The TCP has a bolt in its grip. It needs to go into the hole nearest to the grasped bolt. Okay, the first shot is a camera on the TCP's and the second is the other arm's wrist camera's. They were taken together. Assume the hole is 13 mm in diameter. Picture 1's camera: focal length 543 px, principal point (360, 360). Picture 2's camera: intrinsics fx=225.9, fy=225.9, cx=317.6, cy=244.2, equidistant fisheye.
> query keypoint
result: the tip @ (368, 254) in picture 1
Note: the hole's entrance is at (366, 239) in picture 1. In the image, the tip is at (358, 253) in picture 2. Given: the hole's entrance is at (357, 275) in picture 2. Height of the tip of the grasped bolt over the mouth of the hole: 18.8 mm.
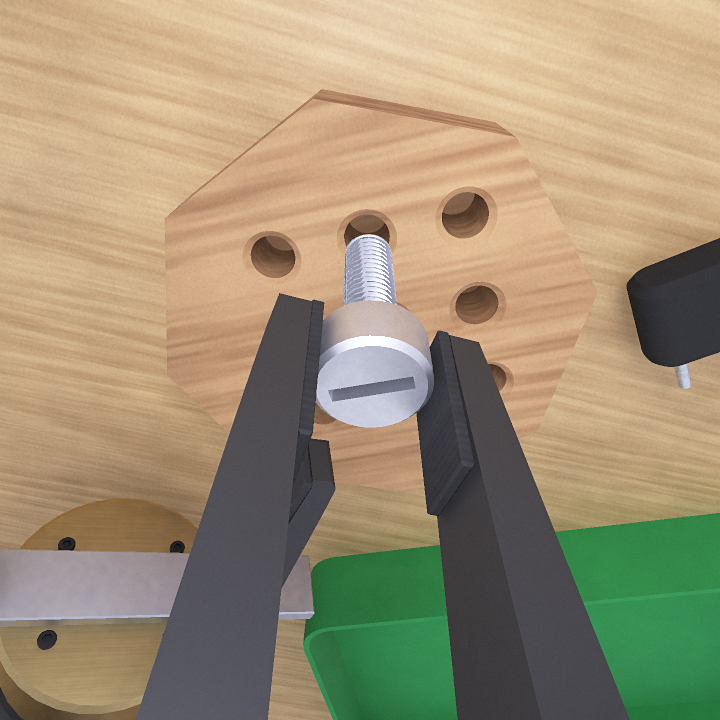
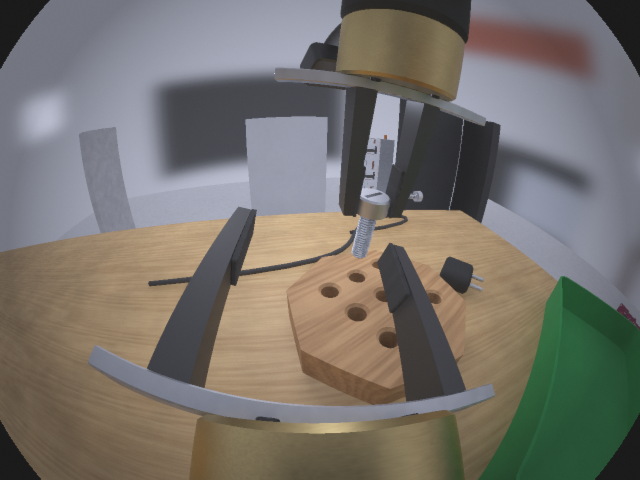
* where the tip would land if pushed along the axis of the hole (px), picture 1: (368, 230)
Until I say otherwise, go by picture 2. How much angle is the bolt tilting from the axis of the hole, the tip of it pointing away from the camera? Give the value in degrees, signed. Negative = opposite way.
7
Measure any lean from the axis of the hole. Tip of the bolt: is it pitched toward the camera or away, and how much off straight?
Away, 7°
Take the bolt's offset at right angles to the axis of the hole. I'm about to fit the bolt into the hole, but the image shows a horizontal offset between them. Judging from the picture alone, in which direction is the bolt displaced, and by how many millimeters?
Left, 1 mm.
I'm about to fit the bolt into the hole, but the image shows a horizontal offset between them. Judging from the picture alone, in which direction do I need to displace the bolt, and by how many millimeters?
Right, 1 mm.
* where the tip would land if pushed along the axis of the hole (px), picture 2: (356, 273)
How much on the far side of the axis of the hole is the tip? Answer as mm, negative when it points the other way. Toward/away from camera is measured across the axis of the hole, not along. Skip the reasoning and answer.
2
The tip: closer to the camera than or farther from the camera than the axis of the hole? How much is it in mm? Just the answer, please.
farther, 2 mm
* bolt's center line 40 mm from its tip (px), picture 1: (371, 358)
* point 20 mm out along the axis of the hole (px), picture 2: (360, 254)
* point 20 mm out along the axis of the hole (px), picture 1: (366, 265)
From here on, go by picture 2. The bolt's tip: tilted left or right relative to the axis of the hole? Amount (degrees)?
left, 6 deg
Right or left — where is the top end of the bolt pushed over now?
It is pushed over to the right.
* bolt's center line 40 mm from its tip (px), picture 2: (371, 206)
